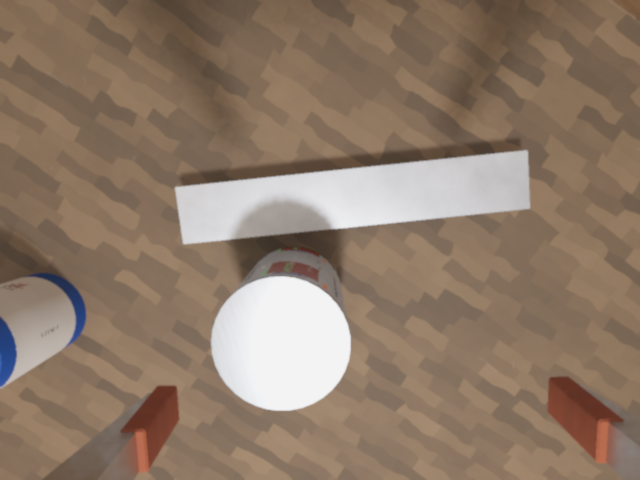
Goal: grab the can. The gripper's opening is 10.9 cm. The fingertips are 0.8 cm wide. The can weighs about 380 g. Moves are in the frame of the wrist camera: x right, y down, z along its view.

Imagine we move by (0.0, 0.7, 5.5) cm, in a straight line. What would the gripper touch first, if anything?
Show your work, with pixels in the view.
Path of the gripper's tip: (362, 398) to (349, 368)
Height above the table: 20.9 cm to 15.5 cm
Nothing is in the way.
Answer: Nothing

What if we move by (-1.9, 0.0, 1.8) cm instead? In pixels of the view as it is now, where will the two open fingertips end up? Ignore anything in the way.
(140, 382) and (463, 375)

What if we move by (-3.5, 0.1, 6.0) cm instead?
(145, 351) and (394, 345)
